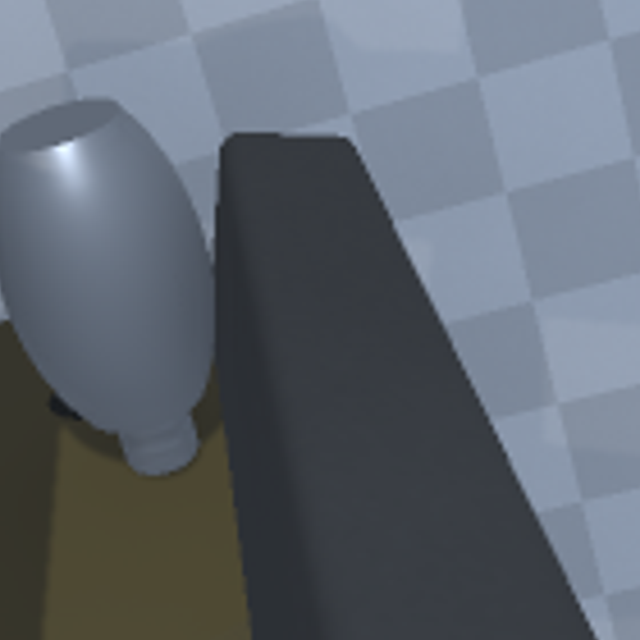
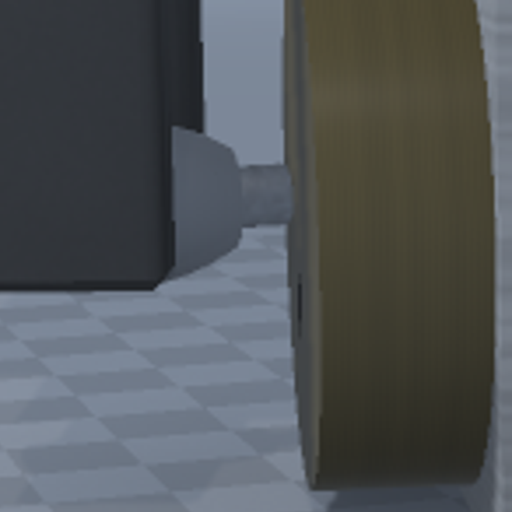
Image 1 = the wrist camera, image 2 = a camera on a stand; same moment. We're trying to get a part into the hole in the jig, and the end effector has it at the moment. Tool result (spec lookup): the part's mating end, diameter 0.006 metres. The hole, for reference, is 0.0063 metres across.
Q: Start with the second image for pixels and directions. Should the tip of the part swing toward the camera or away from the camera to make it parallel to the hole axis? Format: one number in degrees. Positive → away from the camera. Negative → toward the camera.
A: -11

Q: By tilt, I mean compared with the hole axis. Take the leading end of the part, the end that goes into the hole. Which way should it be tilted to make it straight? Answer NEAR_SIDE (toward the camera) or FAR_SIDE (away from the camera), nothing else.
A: NEAR_SIDE

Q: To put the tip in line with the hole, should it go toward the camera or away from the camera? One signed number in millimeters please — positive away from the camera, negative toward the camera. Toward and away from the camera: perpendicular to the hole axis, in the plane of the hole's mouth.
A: -5

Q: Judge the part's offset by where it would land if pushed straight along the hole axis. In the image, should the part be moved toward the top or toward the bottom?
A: Bottom

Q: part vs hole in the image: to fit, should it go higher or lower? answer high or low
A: low
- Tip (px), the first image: x=163, y=452
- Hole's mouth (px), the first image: x=83, y=399
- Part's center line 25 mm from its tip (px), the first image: x=73, y=176
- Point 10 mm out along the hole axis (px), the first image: x=71, y=299
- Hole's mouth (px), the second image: x=300, y=306
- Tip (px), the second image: x=285, y=194
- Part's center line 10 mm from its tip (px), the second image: x=185, y=200
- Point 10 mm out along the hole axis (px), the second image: x=195, y=310
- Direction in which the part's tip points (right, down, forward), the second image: [0.97, -0.08, 0.23]
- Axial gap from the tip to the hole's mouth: 1 mm
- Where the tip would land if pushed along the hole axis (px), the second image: x=292, y=193
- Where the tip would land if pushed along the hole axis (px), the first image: x=164, y=459

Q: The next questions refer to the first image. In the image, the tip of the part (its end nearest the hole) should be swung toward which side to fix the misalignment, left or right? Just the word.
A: left

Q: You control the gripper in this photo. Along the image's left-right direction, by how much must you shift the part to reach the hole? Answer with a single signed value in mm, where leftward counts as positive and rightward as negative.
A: +6 mm
